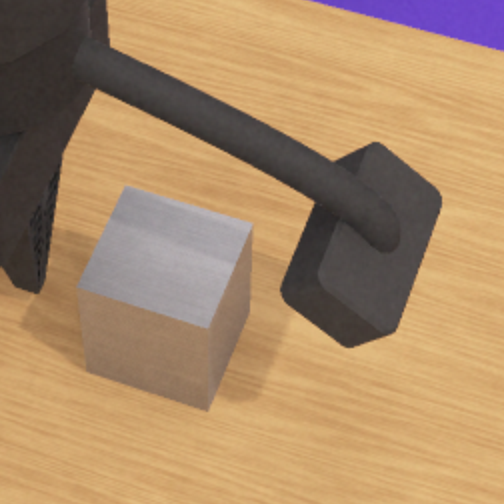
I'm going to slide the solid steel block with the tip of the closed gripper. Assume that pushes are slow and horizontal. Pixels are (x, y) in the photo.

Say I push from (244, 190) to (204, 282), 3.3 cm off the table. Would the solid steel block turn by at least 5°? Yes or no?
Yes
